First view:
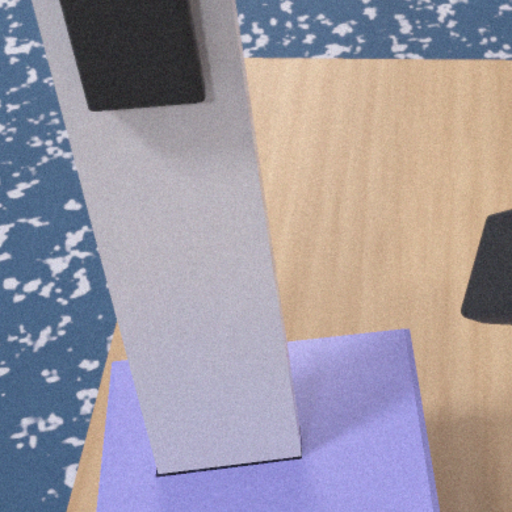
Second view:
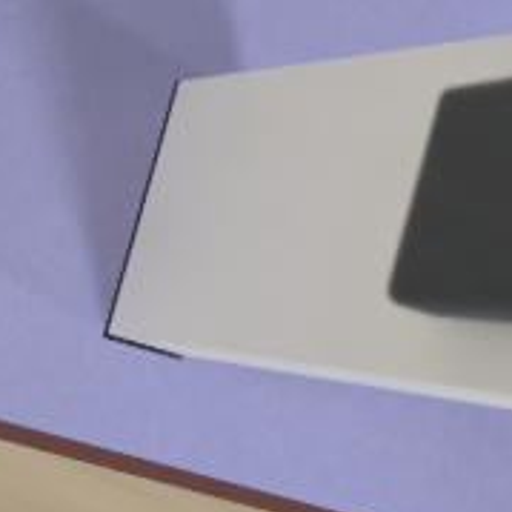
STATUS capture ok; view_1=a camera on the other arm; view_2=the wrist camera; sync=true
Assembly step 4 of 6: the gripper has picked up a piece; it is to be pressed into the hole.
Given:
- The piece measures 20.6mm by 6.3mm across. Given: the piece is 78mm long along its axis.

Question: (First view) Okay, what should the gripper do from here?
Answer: It's lined up and straight, so slide it straight in.
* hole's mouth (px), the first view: (229, 451)
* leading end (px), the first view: (230, 450)
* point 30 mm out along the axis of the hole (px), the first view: (197, 297)
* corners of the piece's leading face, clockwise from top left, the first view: (160, 443), (299, 426), (301, 457), (158, 474)
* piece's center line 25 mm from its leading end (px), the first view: (204, 324)
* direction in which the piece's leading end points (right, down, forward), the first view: [-0.02, 0.76, 0.65]
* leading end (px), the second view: (180, 218)
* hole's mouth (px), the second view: (178, 220)
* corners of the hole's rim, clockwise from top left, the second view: (175, 79), (253, 105), (181, 360), (102, 337)
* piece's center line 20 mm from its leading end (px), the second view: (266, 219)
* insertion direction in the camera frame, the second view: [-0.38, 0.00, 0.92]
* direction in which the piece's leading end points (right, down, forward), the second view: [-0.38, 0.00, 0.92]
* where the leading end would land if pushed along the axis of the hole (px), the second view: (179, 218)
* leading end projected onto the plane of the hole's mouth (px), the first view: (230, 451)
